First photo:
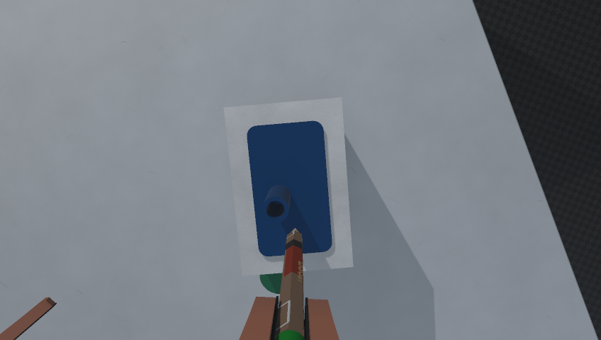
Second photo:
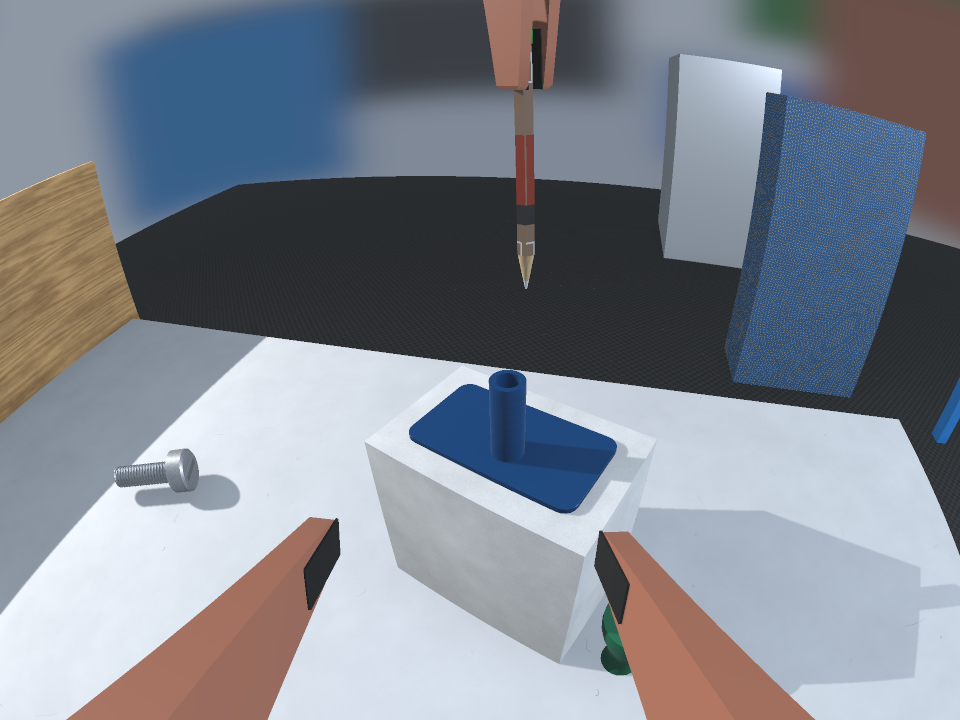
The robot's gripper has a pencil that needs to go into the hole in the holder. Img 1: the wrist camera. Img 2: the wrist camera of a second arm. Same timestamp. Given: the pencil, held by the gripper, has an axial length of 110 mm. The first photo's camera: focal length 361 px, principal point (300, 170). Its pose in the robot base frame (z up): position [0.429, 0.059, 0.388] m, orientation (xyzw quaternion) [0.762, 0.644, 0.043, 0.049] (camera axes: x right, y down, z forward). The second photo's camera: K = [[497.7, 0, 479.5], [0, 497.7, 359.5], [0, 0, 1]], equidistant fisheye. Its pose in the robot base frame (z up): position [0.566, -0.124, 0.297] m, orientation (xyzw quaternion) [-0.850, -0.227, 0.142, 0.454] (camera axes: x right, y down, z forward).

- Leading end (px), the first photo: (295, 228)
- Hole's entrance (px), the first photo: (275, 209)
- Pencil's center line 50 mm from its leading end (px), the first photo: (293, 266)
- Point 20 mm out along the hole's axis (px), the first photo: (272, 218)
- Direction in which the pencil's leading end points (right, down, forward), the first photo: [0.00, -0.12, 0.99]
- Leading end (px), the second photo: (526, 288)
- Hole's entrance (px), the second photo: (507, 380)
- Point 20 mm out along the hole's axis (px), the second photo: (507, 342)
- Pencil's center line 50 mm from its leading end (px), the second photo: (525, 171)
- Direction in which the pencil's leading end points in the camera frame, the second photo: [0.04, 0.84, 0.54]
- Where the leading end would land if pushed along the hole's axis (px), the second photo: (525, 367)
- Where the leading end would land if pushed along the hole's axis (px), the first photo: (295, 210)

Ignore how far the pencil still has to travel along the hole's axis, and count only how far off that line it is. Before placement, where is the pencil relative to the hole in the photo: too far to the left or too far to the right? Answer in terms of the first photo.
It's too far to the right.

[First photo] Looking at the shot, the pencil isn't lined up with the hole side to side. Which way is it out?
Right

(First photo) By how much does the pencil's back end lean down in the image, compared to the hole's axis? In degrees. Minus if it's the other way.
-0.6

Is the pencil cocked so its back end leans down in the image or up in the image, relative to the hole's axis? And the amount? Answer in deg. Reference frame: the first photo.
Up, 0.6°

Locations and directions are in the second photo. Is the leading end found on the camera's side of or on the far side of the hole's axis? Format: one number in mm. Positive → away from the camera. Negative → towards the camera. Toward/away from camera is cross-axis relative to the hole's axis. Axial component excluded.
10

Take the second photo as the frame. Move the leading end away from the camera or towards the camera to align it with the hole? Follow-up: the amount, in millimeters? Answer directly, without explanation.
Towards, 10 mm

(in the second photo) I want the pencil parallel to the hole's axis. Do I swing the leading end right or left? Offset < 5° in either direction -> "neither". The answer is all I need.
neither
